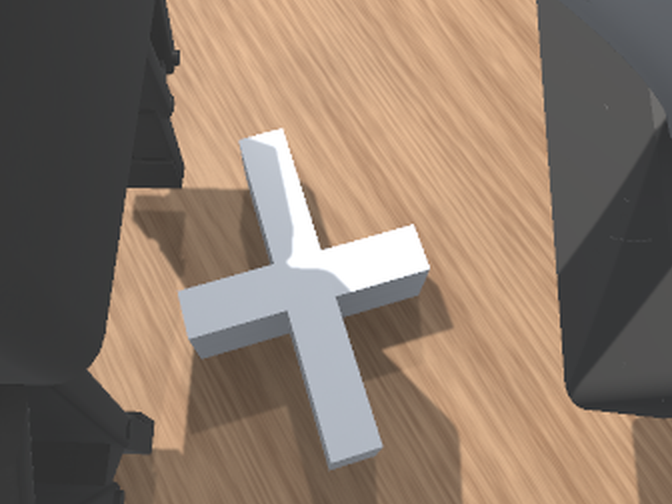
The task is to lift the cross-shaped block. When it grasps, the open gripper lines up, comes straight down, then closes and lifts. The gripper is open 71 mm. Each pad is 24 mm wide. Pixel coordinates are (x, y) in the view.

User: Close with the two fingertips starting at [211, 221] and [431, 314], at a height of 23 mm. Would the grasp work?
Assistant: Yes
